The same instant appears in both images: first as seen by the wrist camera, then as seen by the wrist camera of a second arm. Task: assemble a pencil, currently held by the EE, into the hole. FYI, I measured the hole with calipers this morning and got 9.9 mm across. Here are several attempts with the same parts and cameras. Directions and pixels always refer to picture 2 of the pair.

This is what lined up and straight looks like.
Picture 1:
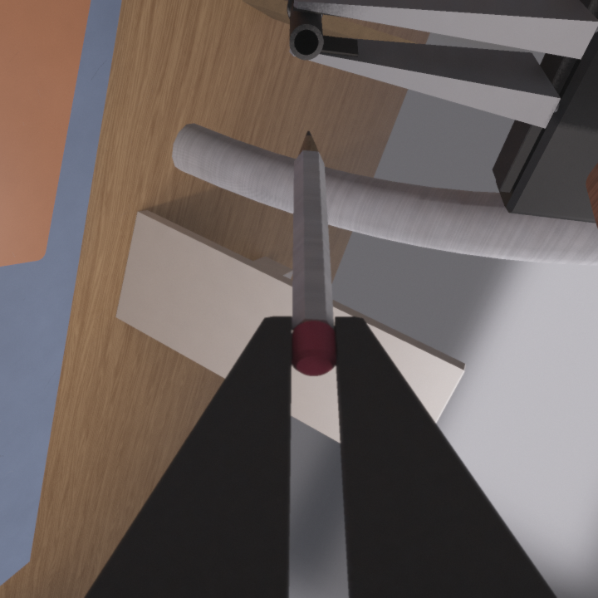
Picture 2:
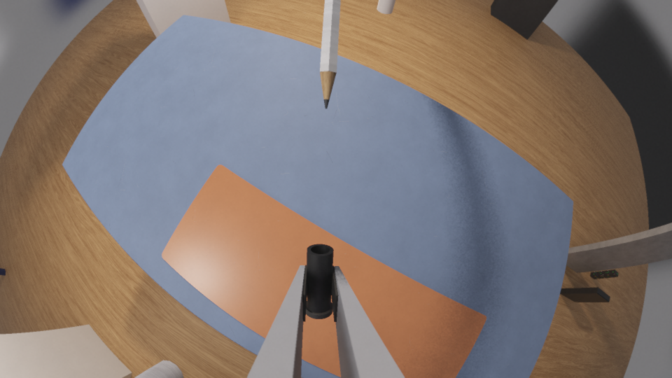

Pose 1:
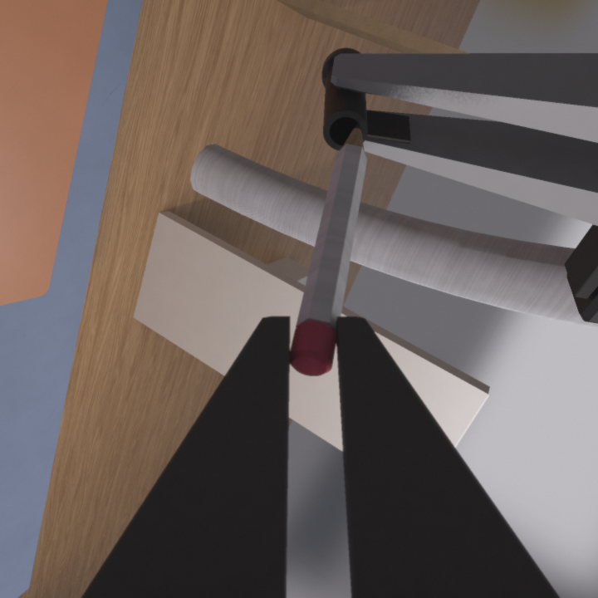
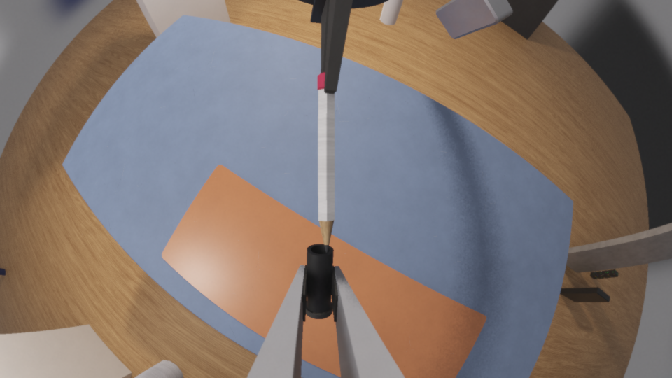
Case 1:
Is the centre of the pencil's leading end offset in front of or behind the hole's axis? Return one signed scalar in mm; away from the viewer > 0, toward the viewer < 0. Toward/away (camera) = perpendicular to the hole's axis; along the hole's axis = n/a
-3

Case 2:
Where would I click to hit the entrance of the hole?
(320,249)

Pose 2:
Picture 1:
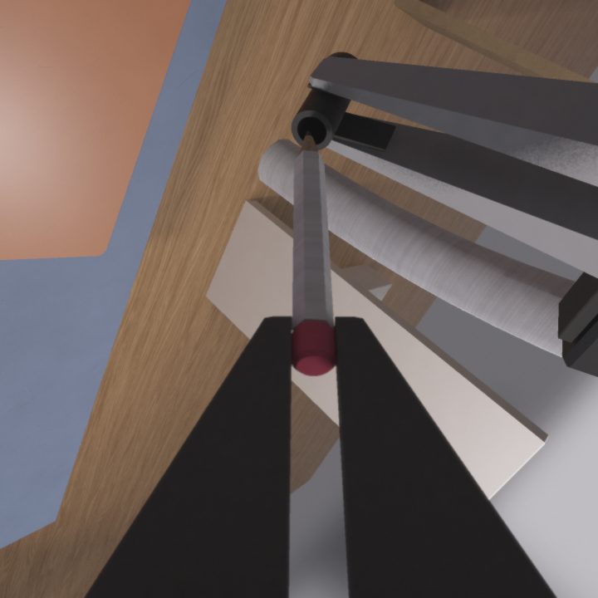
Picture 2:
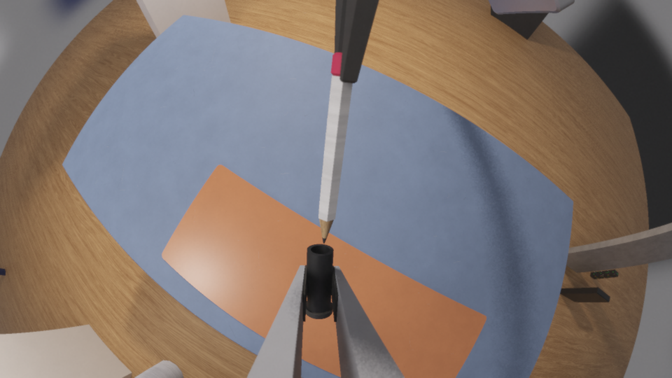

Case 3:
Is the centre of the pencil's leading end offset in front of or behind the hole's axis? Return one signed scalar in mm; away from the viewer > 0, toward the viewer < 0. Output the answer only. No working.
0

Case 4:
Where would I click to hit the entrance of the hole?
(320,249)

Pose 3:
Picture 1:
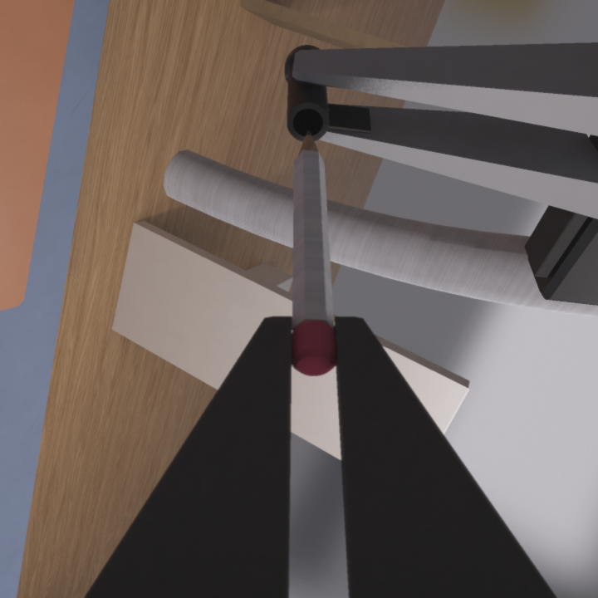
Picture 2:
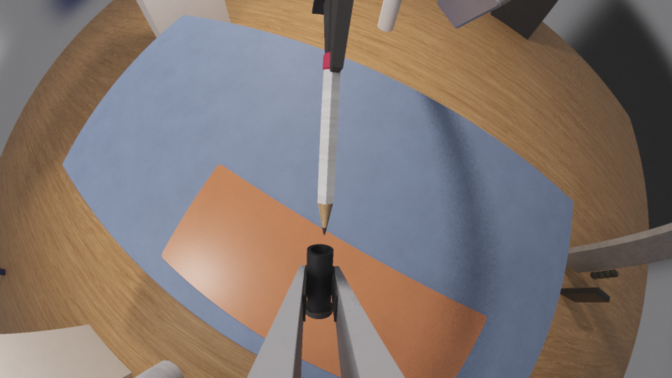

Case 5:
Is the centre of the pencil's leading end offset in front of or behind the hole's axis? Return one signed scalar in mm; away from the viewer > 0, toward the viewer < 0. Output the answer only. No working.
0

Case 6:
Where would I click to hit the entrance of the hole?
(320,249)

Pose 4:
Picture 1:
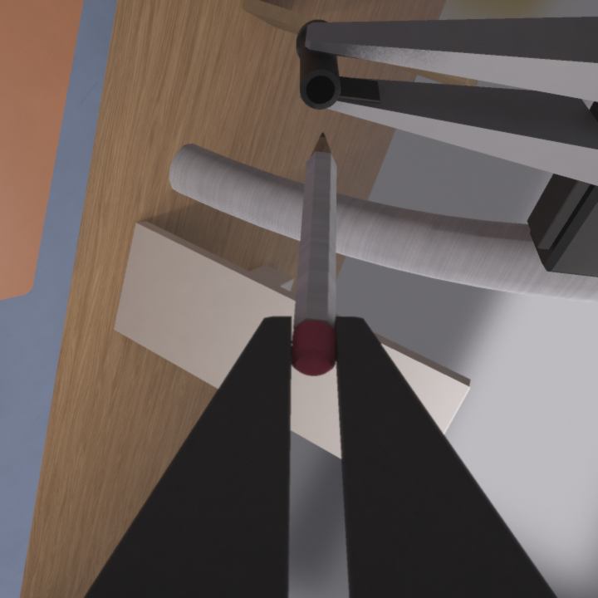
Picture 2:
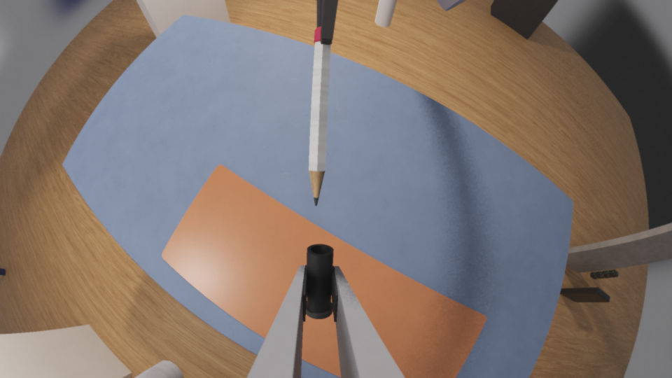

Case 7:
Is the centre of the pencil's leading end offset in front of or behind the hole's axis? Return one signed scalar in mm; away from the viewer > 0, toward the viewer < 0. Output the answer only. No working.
-1

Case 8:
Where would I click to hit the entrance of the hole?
(320,249)
